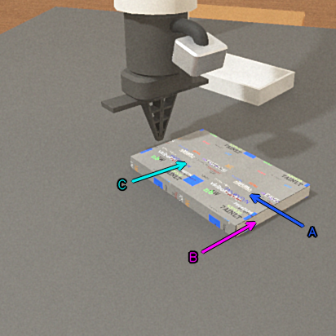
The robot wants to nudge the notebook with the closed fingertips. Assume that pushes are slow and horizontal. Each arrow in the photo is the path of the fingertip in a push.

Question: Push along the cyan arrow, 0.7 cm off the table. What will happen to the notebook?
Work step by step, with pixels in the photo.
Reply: The push goes from [133, 181] to [184, 163].
In the photo, it goes mostly right.
The center of mass is at [216, 175].
The push's line passes above the center of mass.
Pushing right, above the center of mass, turns it clockwise.
Answer: It slides, and turns clockwise by about 20° (seen from above).
